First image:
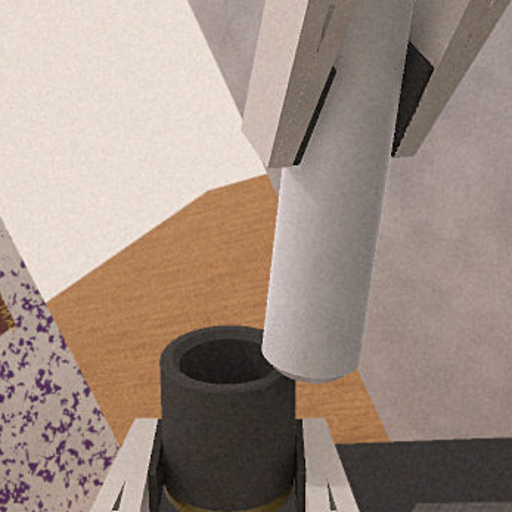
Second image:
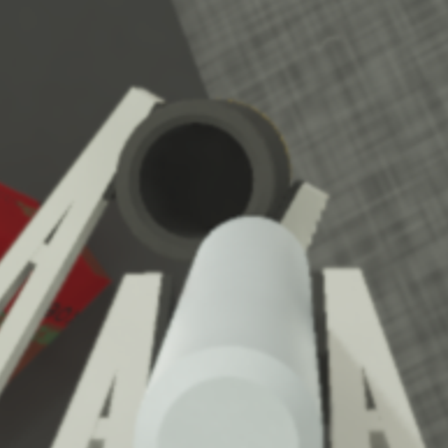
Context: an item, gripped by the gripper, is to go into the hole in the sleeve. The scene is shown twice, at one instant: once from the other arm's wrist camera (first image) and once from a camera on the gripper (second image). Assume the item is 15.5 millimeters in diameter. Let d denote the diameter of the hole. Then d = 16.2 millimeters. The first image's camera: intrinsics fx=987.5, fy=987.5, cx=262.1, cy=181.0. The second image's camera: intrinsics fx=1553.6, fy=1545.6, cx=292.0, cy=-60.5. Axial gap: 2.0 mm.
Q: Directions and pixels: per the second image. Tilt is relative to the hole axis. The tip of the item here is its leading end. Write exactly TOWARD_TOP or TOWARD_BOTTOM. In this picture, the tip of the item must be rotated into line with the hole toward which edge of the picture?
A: TOWARD_BOTTOM
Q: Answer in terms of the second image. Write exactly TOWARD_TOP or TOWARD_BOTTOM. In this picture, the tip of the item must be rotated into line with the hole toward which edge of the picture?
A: TOWARD_BOTTOM
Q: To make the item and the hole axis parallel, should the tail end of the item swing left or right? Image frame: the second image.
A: left
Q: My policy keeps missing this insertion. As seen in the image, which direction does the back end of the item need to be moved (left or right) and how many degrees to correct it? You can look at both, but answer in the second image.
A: Left, 5.2 degrees
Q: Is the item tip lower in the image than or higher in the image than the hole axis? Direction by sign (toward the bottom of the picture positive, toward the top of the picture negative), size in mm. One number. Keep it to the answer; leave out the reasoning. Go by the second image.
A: 12.1
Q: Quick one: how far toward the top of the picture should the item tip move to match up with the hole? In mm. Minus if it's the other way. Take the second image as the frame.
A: 12.1
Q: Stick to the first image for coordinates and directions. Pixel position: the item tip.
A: (309, 364)
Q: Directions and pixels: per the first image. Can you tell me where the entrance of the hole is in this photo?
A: (228, 355)
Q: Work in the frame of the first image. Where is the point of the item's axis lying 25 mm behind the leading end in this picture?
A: (328, 217)
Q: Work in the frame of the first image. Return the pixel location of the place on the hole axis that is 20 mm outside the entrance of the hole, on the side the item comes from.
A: (226, 243)
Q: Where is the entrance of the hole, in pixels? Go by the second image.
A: (194, 181)
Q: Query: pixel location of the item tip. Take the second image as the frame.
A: (251, 272)
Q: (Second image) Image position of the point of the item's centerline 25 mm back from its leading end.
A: (246, 306)
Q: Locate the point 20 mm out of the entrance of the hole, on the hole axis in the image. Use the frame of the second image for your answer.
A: (170, 190)
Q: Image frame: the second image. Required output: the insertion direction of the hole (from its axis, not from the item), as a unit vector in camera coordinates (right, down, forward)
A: [0.09, 0.10, 0.99]
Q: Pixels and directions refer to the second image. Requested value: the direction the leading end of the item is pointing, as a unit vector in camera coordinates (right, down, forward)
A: [0.00, 0.05, 1.00]
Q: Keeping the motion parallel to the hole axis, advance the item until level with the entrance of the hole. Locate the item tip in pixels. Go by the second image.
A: (253, 270)
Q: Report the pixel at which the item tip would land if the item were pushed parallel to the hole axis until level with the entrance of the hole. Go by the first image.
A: (309, 375)
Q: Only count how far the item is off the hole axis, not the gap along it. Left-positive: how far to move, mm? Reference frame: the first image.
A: 13.1 mm
